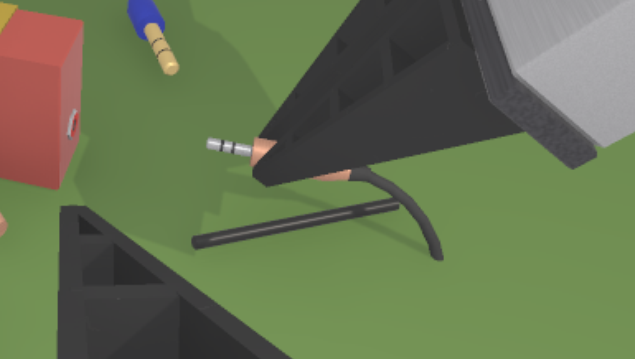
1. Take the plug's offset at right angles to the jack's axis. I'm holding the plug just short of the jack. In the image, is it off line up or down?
up
